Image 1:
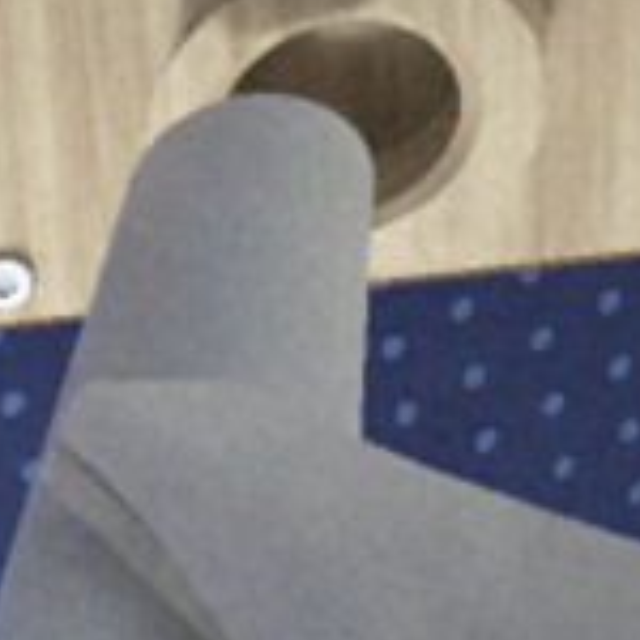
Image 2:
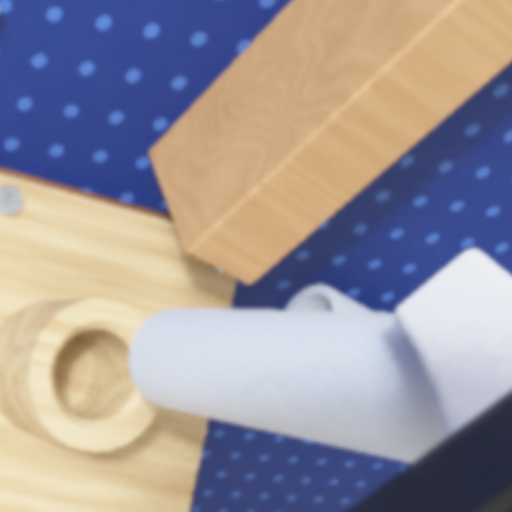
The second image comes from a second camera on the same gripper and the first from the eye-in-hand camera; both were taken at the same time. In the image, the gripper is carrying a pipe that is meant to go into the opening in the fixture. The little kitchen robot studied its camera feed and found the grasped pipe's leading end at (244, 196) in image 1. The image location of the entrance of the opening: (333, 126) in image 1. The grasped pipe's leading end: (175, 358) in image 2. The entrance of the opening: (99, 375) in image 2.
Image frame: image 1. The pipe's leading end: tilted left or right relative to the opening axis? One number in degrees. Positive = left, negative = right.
2.2
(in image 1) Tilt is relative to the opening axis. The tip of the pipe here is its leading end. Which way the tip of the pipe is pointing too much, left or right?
It points too much to the left.
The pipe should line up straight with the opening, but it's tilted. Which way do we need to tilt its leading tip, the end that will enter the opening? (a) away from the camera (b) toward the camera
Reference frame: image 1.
a
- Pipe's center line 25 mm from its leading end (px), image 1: (221, 316)
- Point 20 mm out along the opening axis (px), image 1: (317, 193)
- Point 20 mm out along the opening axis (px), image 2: (154, 382)
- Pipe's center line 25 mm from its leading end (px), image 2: (258, 368)
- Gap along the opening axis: 22.7 mm
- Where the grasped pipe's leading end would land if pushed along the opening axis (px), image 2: (111, 352)
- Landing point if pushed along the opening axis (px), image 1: (269, 121)
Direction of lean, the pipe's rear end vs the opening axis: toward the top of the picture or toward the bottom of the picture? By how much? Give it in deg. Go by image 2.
1.1° down
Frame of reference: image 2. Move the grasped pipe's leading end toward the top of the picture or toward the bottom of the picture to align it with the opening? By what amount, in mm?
4.6 mm down
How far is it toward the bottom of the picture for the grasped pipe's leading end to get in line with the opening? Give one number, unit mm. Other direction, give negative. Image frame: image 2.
4.6
